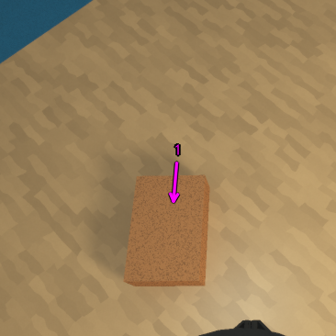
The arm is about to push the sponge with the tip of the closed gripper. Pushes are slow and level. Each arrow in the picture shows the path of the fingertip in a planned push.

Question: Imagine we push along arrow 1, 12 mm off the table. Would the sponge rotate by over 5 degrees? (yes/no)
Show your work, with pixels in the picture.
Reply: The push goes from (176, 162) to (173, 201).
In the picture, it goes mostly down.
The center of mass is at (170, 230).
The push's line passes through the center of mass.
Pushing down, through the center of mass, slides it with almost no turn.
Answer: no
